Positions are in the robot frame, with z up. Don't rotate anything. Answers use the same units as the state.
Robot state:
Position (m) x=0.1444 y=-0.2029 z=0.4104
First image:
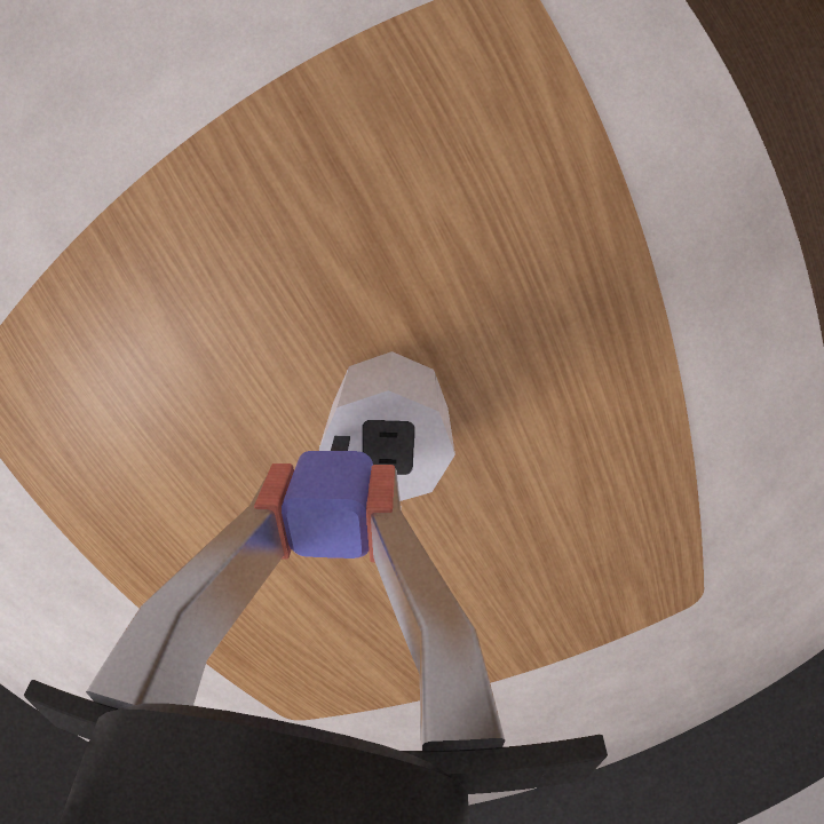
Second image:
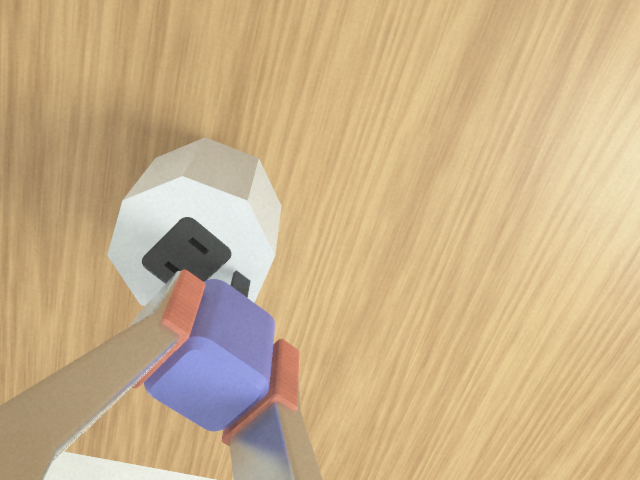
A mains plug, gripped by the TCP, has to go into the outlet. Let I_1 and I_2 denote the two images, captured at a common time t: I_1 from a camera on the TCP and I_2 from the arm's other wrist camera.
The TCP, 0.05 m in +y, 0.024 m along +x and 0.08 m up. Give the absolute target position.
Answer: x=0.1684 y=-0.1529 z=0.4904
